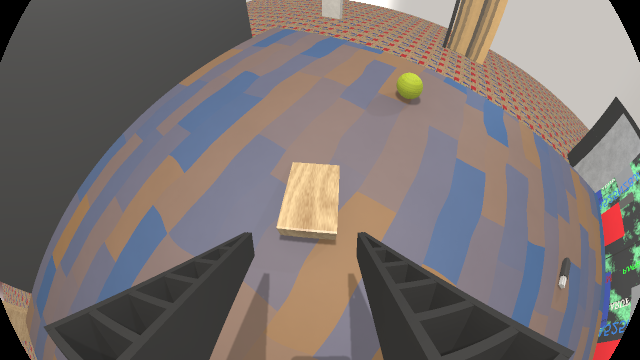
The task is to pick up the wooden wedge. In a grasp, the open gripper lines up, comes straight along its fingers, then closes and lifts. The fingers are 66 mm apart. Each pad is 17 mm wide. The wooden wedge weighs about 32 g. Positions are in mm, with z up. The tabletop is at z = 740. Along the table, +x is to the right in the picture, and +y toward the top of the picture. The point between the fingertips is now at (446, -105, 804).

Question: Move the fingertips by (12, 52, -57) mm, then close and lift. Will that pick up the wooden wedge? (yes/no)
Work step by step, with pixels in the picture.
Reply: Open fingertips: (288, 206) and (356, 205)
Their height above the table: 8 mm
Way in: a finger hits the wooden wedge at (281, 222).
Answer: no

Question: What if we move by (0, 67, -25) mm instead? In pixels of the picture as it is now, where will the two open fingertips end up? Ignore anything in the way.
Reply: (271, 176) and (346, 175)

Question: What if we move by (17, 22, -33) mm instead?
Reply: (287, 228) and (369, 227)

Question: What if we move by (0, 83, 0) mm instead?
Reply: (268, 144) and (348, 142)

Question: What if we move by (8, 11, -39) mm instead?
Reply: (277, 243) and (357, 242)

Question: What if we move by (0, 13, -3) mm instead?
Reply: (256, 226) and (355, 226)

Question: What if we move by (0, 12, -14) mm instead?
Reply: (260, 232) and (352, 232)

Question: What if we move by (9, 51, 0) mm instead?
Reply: (273, 176) and (363, 175)
